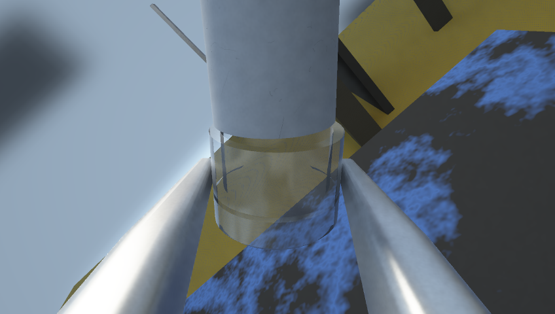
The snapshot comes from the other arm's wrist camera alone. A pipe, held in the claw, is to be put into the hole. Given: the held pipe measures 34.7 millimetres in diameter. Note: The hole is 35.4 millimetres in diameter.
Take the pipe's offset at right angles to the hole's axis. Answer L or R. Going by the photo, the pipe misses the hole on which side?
L

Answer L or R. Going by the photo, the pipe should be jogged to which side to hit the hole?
R

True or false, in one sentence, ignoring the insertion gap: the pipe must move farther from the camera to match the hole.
True, it must move farther from the camera.

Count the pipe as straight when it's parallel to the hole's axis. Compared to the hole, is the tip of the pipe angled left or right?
Right.

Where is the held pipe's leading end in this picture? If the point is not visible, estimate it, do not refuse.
(274, 118)

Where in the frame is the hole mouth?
(277, 127)

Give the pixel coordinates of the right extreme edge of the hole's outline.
(332, 128)

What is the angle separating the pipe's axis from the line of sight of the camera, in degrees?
74°

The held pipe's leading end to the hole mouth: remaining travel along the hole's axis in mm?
5.4 mm

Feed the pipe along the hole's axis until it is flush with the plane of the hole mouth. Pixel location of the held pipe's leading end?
(274, 136)
